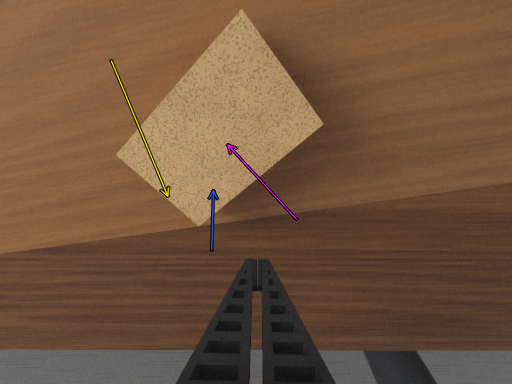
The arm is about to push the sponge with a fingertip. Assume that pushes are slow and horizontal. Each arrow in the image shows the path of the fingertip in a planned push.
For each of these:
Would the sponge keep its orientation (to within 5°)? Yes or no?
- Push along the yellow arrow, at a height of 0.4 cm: No
